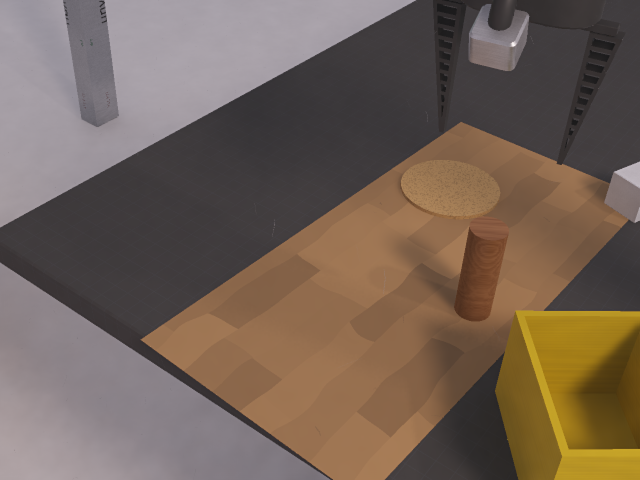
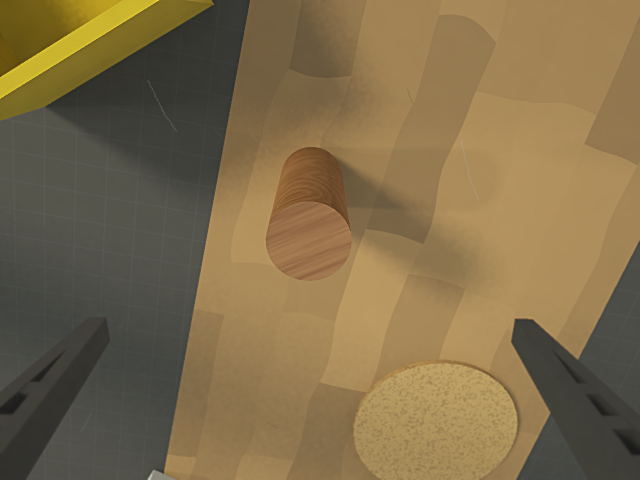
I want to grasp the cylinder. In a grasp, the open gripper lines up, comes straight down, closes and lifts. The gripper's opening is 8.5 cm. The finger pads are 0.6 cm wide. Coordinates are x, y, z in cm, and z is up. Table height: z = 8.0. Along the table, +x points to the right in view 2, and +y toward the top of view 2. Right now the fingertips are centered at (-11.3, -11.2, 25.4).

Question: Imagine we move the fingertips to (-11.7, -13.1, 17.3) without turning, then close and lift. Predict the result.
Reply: The fingers miss it, and close on air.

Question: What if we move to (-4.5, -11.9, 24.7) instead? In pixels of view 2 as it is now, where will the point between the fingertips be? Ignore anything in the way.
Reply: (608, 342)

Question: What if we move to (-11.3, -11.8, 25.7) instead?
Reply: (310, 364)
